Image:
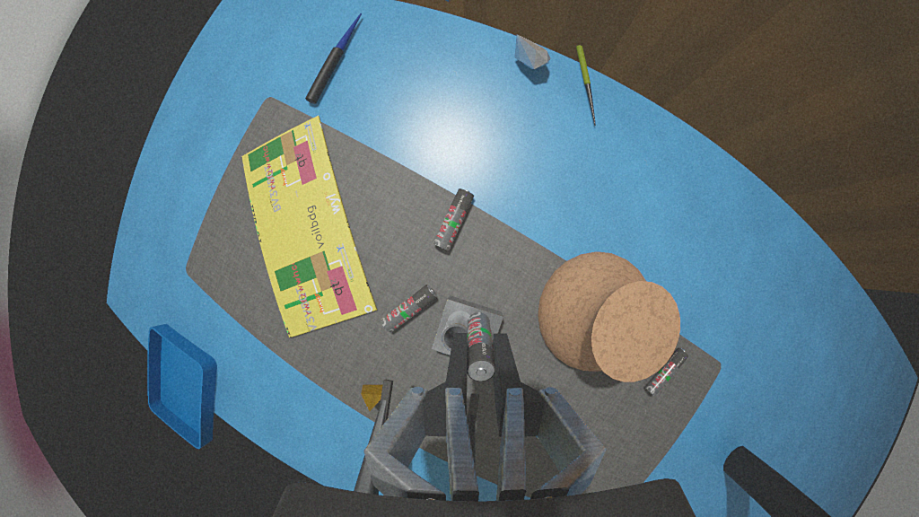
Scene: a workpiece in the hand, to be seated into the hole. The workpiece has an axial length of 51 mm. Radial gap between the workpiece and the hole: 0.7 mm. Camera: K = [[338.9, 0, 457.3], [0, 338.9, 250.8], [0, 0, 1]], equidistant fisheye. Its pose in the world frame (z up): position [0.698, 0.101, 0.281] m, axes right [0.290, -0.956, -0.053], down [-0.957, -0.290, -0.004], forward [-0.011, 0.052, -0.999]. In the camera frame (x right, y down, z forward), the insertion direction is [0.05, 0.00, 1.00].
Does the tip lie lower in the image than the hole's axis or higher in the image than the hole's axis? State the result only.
higher
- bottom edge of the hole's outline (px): (456, 349)
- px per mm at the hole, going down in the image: 1.5
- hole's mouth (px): (456, 338)
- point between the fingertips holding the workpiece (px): (479, 349)
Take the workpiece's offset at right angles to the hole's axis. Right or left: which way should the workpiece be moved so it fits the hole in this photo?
left
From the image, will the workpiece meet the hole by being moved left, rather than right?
Yes
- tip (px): (478, 322)
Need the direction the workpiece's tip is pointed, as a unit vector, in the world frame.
[0.28, 0.11, -0.95]
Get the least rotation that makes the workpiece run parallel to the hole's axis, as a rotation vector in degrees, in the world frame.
[-6, 17, 0]
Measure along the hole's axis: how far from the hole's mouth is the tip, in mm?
Hard to tell when looking along the axis: probably 0 to 19 mm. A look from the side would help.
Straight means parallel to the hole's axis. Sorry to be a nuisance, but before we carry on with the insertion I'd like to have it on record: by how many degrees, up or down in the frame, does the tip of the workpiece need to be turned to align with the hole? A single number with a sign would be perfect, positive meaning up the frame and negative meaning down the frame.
-18°
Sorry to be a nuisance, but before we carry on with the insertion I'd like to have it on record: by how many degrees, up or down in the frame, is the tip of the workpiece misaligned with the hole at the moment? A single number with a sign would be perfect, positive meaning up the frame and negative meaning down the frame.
+18°
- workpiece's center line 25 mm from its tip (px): (479, 344)
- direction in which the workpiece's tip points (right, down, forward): [0.03, -0.30, 0.95]
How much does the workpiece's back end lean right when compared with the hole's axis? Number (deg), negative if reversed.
1
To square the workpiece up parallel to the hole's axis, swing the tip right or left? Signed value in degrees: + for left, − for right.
-1
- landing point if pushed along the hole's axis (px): (478, 321)
